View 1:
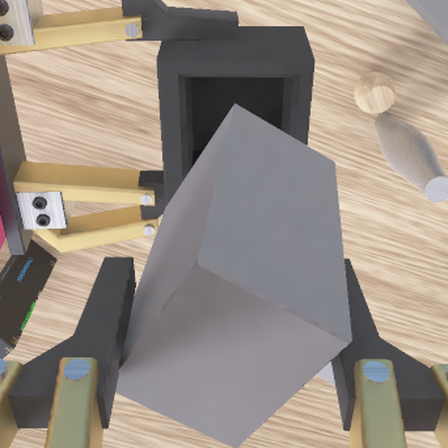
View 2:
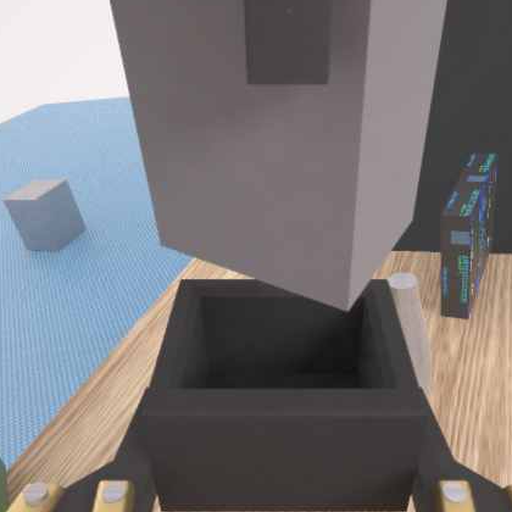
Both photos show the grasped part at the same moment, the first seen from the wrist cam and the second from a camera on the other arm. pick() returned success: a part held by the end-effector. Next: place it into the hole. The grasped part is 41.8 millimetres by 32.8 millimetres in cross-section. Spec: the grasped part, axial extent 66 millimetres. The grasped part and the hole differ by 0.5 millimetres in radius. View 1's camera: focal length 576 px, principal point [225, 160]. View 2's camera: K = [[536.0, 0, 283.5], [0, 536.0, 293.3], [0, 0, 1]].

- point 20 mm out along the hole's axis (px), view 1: [239, 173]
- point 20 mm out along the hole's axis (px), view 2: [282, 256]

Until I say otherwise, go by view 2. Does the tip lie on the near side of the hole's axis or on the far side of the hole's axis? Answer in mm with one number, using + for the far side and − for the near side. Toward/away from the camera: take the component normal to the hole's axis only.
+2.2
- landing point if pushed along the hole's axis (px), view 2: [288, 325]

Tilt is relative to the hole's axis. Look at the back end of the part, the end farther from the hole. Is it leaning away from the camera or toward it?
Toward it

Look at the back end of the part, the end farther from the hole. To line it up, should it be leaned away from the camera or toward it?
Away

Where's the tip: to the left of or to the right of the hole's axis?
right

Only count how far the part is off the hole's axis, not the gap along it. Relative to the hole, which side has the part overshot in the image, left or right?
Right
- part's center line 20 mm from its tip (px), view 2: [287, 145]
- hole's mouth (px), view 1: [238, 140]
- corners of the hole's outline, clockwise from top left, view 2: [199, 290], [365, 290], [386, 382], [178, 382]

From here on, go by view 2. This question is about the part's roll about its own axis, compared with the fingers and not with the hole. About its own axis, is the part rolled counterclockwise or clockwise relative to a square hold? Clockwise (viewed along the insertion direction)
clockwise
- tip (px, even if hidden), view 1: [246, 184]

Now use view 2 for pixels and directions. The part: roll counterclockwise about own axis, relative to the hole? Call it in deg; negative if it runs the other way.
-29.9

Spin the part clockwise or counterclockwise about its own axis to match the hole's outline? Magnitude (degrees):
29.9° counterclockwise
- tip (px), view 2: [289, 234]
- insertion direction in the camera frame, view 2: [0.00, 0.83, 0.57]

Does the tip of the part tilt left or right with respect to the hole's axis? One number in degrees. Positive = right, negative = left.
+1.2
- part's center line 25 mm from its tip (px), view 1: [238, 237]
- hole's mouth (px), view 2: [282, 331]
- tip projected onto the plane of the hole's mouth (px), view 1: [244, 143]

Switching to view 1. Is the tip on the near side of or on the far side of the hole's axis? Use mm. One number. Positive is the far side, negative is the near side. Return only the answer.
+1.6

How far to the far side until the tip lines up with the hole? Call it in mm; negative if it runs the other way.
-1.6
